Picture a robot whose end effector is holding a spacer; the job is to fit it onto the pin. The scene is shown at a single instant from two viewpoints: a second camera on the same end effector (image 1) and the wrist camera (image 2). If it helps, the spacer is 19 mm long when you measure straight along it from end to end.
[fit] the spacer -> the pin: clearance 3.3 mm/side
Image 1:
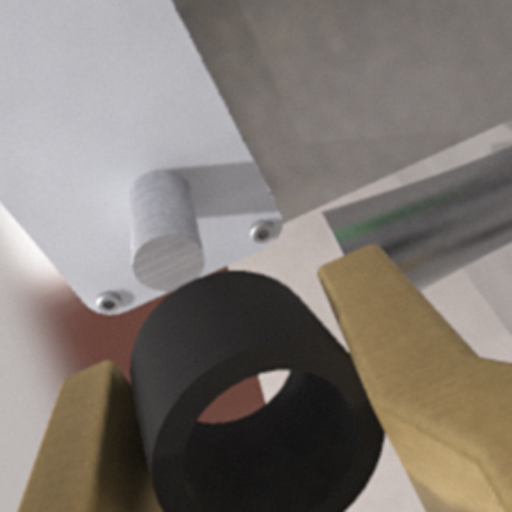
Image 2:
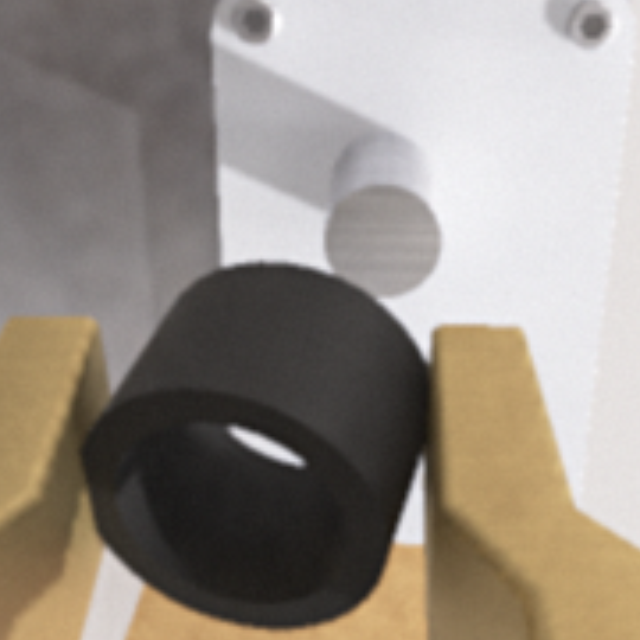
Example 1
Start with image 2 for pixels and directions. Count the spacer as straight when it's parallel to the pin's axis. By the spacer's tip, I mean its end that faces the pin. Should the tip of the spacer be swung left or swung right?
It should be swung left.
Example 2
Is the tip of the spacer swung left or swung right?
It's swung right.
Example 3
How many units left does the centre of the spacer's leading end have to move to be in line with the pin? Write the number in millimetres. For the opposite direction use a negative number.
-7.8
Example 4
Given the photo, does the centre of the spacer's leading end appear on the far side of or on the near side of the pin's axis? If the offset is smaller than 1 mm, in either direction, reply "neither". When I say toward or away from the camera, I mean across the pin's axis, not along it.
far side
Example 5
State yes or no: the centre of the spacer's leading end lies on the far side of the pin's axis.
yes
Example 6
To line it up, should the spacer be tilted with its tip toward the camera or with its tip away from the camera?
Tilt it 12.9° with its tip away from the camera.
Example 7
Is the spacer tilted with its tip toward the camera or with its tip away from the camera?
It's tilted 12.9° with its tip toward the camera.
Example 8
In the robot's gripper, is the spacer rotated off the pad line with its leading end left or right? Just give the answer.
right
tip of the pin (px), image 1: (168, 264)
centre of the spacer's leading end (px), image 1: (225, 359)
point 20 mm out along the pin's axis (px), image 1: (179, 346)
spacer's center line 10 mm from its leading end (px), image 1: (248, 403)
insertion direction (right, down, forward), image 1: [-0.09, -0.53, 0.84]
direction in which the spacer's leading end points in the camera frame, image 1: [-0.20, -0.26, 0.95]
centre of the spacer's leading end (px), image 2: (295, 383)
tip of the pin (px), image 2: (382, 242)
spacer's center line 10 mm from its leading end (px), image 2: (262, 451)
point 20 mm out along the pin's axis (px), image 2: (382, 311)
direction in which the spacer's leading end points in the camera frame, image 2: [0.25, -0.64, 0.72]
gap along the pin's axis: 29.2 mm
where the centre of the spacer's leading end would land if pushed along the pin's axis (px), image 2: (312, 271)
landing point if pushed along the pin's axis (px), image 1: (199, 232)
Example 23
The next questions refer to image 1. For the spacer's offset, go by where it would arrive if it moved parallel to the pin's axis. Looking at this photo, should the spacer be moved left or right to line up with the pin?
It should be moved left.
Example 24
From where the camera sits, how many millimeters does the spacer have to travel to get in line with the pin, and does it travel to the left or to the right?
6.4 mm, to the left
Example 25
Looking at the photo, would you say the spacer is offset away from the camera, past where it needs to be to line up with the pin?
No
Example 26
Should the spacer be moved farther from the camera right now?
Yes
